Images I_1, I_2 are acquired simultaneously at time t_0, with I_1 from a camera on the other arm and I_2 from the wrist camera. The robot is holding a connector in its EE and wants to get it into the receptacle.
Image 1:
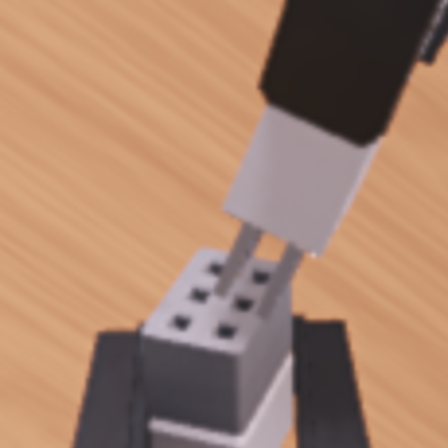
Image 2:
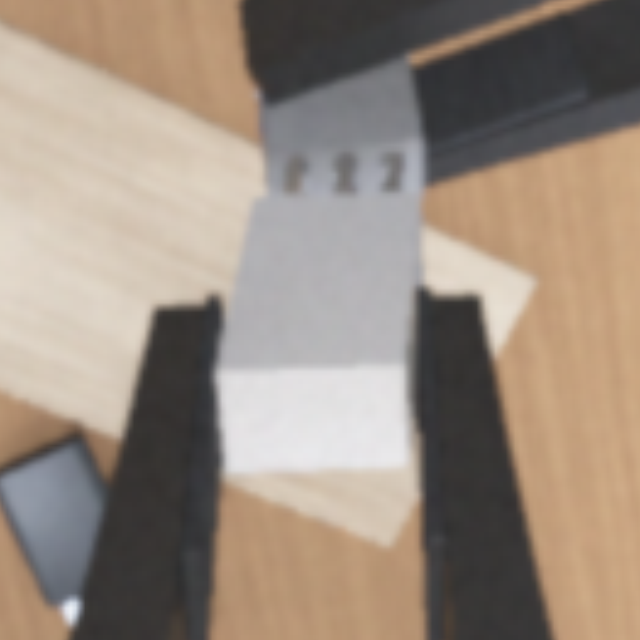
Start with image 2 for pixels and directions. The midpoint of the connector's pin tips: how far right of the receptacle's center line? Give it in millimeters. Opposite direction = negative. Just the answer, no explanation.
+0.5
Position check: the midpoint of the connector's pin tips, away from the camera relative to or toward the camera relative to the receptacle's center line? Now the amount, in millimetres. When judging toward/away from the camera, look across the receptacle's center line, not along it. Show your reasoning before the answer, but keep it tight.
Image 2: tip at (349, 179), receptacle at (345, 180)
Image 1: tip at (255, 282), receptacle at (219, 297)
Let g be the gap along the axis, d the offset away from image 2's camera, and s the offset to the right in image 2
s ≈ 0.5 mm
In image 2 it looks 0.0 mm out along the axis: 0.8 g + 0.6 d = 0.0
In image 1 it looks 3.8 mm across the axis (right is positive): -0.95 d - 0.32 s = 3.8
Solving: g = 3.1 mm, d = -4.2 mm
Final answer: 4.2 mm toward
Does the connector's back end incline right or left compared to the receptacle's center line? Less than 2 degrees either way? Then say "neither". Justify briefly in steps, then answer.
Tip at (349, 179)
30 mm back along its center line: (322, 365)
If it were straight, that would be at (382, 434)
The difference has a component of 50.6 px left
At about 11.0 px/mm, that's 50.6 / 11.0 = 4.6 mm
Its back end leans asin(4.6 / 30) = 9° that way, so its tip points right
Final answer: left
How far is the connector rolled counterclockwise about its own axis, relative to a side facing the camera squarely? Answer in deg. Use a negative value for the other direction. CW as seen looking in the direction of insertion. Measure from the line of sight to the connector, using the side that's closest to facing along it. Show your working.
Across its tip, its midline runs from (293, 181) to (405, 178)
Square to the camera, that would run from (293, 172) to (405, 186)
So it's rolled about 10° counterclockwise
Final answer: +10
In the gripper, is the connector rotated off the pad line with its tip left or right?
right
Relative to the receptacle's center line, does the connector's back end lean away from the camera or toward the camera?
toward
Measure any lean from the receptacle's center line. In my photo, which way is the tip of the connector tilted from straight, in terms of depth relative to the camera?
Away from the camera
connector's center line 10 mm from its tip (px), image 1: (289, 207)
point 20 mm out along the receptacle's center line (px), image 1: (215, 142)
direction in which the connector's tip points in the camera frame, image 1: [-0.41, 0.85, 0.33]
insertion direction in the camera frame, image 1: [-0.05, 0.89, 0.46]
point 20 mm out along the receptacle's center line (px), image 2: (365, 340)
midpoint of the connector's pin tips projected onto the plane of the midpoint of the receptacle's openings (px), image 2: (346, 156)
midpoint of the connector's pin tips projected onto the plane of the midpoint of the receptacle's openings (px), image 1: (255, 305)
